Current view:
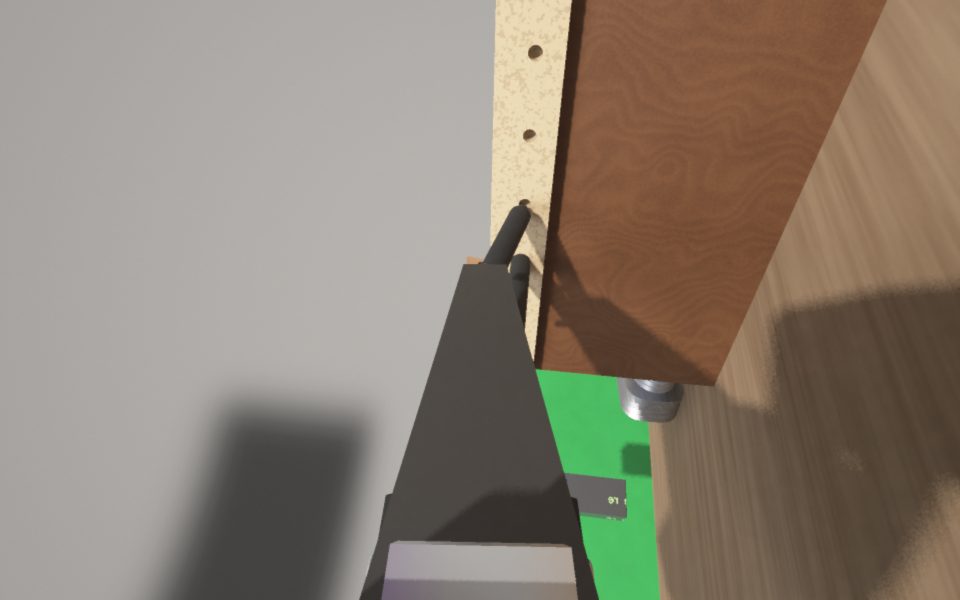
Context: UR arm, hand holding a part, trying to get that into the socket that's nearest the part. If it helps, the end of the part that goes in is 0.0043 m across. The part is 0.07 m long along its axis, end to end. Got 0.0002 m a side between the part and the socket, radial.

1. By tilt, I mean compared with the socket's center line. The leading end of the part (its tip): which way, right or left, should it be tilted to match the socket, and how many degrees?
Left, 10°
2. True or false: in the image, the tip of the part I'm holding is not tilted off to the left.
True
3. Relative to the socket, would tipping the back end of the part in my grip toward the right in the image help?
Yes
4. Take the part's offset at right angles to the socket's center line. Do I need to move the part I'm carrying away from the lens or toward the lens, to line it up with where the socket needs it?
I need to move it toward the lens.
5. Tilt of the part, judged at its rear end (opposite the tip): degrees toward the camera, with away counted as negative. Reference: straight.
-2°
